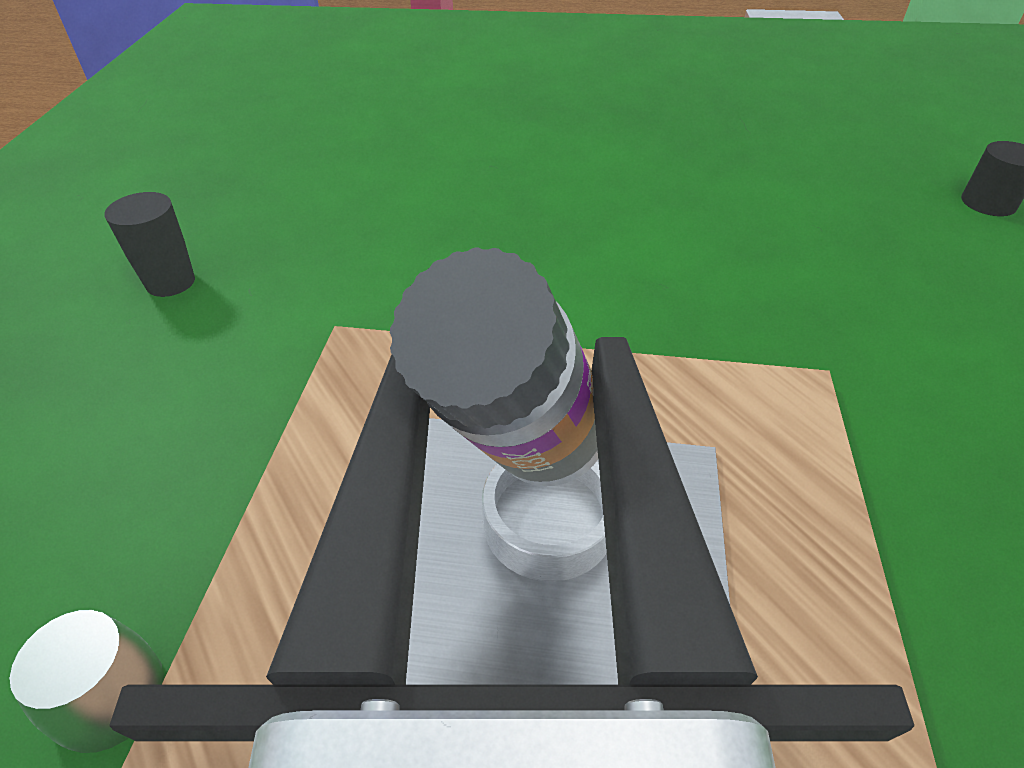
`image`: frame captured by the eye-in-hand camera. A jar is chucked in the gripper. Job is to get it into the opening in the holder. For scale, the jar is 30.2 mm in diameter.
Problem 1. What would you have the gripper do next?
Tilt the jar's rear end 12.5° to the right and 26.3° further from the camera, pivoting on its bottom. Shift the jar 1.2 mm to the right and 3.7 mm further from the camera. Then slide it straight in.

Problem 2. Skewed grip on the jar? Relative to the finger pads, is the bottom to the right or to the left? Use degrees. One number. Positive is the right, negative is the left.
14.7
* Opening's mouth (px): (550,495)
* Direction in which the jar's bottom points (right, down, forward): [0.25, 0.32, 0.91]
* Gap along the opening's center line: 34.3 mm
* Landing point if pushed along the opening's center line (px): (545,506)
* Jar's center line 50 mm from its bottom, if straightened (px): (560,262)
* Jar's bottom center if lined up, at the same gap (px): (555,417)
